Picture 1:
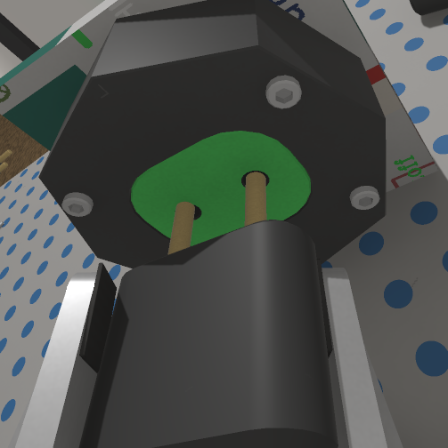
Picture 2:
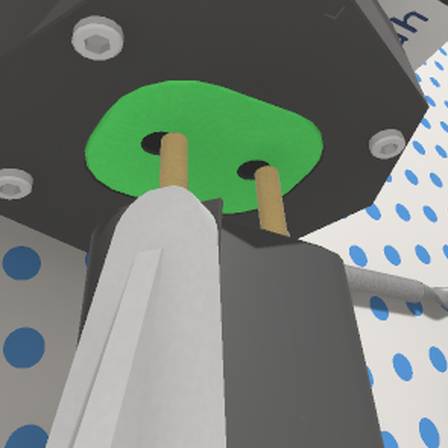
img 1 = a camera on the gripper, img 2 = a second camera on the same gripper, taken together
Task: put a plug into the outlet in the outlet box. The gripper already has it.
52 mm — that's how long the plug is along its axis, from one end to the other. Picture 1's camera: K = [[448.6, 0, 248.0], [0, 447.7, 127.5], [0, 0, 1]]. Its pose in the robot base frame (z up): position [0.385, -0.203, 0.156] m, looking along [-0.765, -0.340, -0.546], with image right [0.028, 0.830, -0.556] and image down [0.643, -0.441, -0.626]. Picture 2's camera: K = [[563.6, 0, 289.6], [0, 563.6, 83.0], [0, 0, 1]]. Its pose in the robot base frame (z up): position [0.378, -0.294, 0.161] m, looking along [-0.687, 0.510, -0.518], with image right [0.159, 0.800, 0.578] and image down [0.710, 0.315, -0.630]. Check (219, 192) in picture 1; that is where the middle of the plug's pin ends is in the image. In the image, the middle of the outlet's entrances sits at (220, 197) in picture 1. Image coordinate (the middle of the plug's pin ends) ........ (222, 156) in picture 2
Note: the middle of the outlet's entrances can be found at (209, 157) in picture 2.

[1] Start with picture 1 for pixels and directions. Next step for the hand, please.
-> Tilt the plug's tail end 2 degrees to the right, pivoting on its leading end. Turn it 2 degrees anticlockwise, as seen from its tail end. Move the plug 2.5 mm further from the camera. Then slide it straight in.
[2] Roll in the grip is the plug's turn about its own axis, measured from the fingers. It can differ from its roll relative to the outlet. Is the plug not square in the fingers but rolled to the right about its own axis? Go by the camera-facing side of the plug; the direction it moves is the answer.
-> no
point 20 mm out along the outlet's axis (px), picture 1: (218, 274)
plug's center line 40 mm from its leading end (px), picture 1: (203, 384)
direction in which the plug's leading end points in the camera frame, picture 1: [0.01, -0.65, 0.76]
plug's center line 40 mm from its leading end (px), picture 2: (238, 405)
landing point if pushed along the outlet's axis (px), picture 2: (222, 152)
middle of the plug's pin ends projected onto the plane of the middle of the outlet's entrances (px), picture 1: (219, 189)
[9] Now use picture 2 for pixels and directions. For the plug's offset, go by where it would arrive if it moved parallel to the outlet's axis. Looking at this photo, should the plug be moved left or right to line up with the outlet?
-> It should be moved left.
